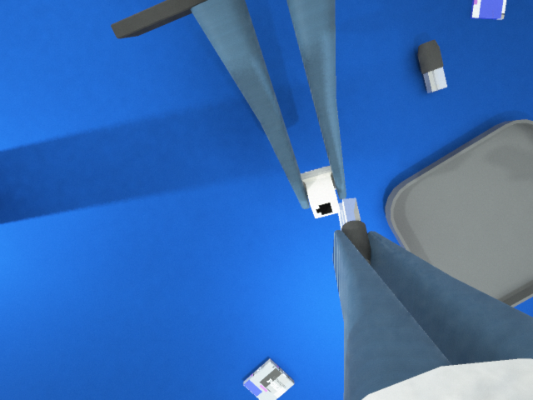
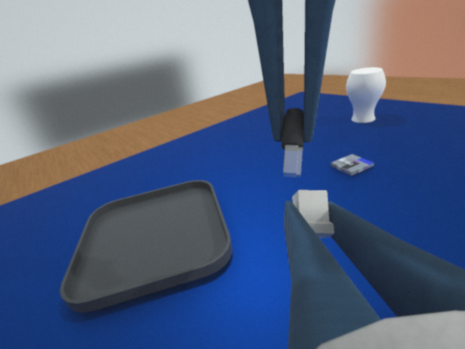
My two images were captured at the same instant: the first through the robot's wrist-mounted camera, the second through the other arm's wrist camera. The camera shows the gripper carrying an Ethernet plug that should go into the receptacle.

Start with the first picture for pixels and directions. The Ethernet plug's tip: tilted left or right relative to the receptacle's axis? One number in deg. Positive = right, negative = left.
+5
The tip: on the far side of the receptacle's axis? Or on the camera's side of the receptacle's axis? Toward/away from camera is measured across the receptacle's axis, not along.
camera's side
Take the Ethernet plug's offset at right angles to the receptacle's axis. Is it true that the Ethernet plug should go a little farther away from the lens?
Yes
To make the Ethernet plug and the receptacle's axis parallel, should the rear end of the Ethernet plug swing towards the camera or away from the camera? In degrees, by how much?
away, 7°
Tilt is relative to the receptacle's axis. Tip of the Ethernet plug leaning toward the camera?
No
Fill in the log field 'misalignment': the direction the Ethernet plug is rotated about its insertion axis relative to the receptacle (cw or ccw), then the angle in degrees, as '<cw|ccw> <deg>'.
cw 11
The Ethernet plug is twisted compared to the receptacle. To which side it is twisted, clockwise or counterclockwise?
Clockwise
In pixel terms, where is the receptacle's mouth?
[325, 209]
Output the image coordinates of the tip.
[348, 205]
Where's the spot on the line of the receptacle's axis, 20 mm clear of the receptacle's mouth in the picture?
[333, 239]
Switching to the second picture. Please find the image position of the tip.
[289, 175]
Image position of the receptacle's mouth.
[308, 193]
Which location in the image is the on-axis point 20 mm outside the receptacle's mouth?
[306, 159]
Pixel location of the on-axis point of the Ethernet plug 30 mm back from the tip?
[294, 121]
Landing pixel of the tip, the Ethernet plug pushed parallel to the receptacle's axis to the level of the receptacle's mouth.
[290, 188]
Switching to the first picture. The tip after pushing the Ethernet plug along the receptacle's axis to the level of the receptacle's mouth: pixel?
[344, 193]
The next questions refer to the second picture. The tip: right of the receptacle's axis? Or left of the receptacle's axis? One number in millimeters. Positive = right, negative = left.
-9.5
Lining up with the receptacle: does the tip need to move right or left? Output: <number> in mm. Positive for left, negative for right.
-9.5
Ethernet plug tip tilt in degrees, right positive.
-7
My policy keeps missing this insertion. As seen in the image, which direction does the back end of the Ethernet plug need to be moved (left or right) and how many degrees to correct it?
Left, 7 degrees
